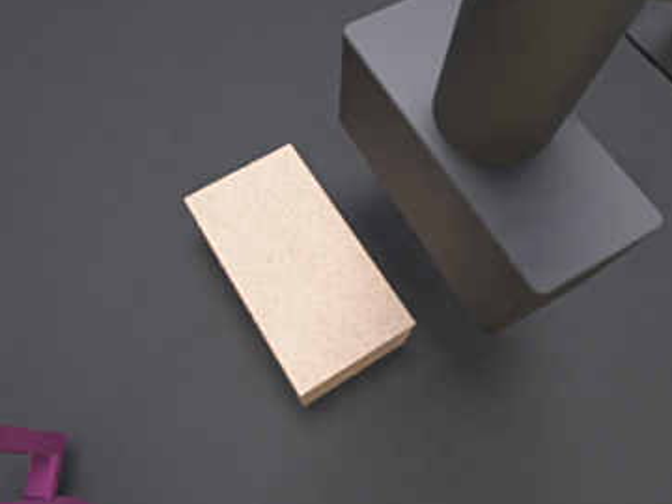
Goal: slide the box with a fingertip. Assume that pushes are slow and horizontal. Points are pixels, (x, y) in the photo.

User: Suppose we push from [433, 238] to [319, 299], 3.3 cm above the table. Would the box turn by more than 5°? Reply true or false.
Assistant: true
